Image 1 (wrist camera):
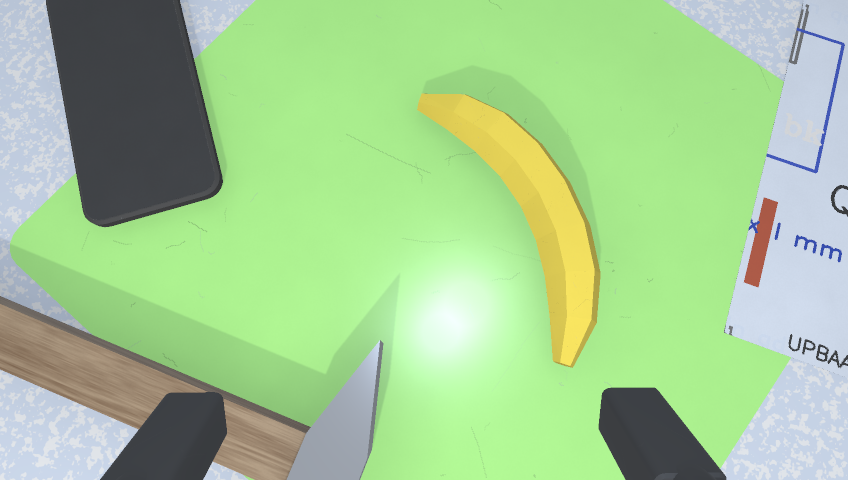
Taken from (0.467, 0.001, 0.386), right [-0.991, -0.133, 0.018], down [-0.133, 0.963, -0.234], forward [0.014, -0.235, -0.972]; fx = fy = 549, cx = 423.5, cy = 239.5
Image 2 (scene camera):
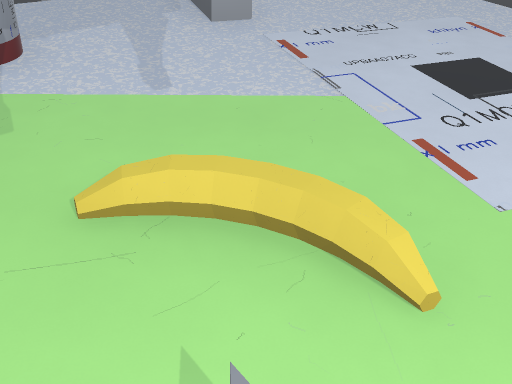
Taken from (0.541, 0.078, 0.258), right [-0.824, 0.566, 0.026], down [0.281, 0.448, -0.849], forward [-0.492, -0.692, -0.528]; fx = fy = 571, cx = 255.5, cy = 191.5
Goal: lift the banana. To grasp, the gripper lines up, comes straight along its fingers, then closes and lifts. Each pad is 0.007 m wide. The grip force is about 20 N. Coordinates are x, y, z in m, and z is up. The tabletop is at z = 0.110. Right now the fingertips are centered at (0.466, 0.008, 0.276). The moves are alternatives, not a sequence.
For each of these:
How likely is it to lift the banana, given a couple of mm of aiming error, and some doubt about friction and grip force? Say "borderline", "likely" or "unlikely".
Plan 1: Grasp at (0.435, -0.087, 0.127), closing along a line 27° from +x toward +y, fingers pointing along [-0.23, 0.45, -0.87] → borderline
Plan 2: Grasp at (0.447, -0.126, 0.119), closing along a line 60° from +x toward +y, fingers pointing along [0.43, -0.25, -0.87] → likely
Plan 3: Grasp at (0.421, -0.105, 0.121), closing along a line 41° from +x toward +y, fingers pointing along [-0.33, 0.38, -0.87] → likely
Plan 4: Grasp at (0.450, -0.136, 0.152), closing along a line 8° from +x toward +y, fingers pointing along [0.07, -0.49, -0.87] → unlikely
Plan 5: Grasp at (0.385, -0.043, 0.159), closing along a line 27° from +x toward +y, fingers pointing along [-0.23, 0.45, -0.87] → unlikely
